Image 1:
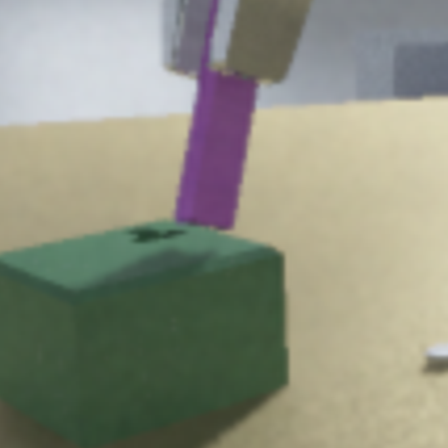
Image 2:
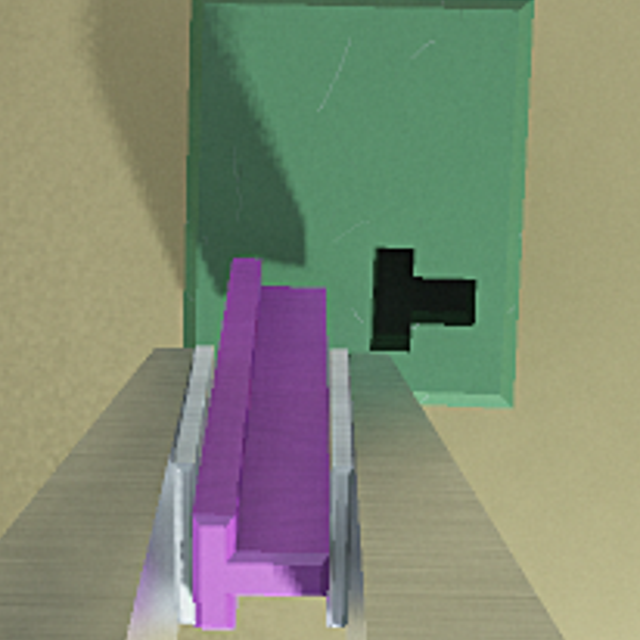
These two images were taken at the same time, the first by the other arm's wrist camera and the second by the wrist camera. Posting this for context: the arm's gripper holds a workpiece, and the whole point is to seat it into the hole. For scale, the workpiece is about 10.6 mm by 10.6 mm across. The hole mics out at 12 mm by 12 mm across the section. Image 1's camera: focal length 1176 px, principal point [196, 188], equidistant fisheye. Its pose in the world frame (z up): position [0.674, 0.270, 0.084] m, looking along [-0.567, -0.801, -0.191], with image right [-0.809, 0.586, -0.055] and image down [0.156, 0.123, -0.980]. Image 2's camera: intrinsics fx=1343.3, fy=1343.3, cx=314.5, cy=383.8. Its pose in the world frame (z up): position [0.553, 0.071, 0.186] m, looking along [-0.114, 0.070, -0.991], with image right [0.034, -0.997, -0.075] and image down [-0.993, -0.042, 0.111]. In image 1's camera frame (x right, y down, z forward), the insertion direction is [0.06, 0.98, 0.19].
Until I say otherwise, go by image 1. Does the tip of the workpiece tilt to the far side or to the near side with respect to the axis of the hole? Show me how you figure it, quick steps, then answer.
If it were straight, the workpiece would be seen about 77° from end-on
It's seen about 93° from end-on
Its rear end leans 93 - 77 = 16° to the far side, so its tip points to the near side
Answer: near side

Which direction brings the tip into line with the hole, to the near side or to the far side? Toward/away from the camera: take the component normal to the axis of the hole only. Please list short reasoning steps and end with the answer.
Tip at [196, 225], hole at [149, 233]
Gap along the axis ≈ 4.1 mm
Pushed straight in, it lands at [197, 246]
Its miss has a component of 15.4 px to the near side
Scale that way ≈ 1.15 px/mm
Offset = 15.4 / 1.15 = 13.4 mm
Answer: far side

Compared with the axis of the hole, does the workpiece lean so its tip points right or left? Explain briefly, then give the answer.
Tip at [196, 225]
30 mm back along its center line: [222, 76]
If it were straight, that would be at [187, 72]
The difference has a component of 36.3 px right
At about 5.13 px/mm, that's 36.3 / 5.13 = 7.1 mm
Its rear end leans asin(7.1 / 30) = 14° that way, so its tip points left
Answer: left

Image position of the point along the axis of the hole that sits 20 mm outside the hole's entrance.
[143, 138]

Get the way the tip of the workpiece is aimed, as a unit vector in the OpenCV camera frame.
[-0.17, 0.98, -0.08]

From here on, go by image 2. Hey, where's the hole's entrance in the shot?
[423, 301]

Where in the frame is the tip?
[279, 300]

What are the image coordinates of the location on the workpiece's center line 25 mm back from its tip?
[272, 399]

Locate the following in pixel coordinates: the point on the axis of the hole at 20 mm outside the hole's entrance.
[424, 310]

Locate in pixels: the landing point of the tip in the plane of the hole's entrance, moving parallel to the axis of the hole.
[283, 298]
